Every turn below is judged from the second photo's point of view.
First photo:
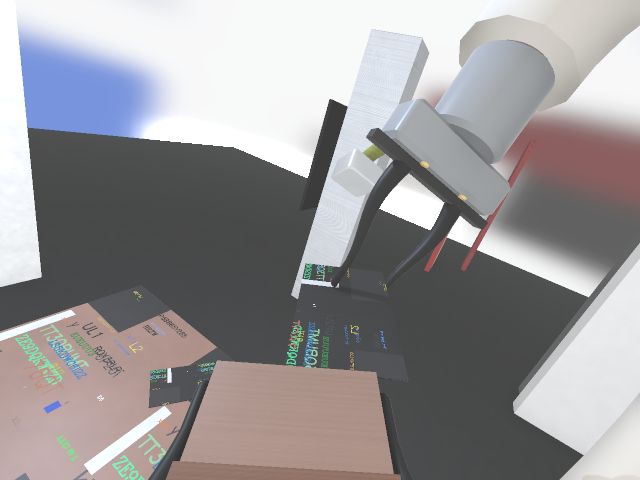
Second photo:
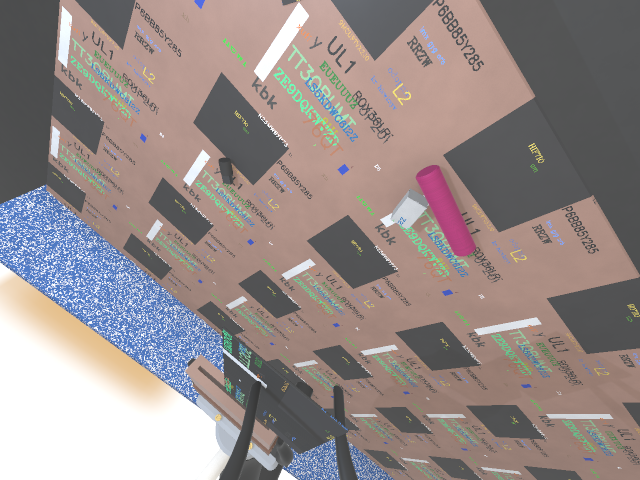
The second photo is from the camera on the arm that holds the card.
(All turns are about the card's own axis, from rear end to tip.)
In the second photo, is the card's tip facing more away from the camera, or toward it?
away

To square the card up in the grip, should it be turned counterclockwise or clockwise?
counterclockwise

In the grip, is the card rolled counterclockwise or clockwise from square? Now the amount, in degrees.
31.6° clockwise
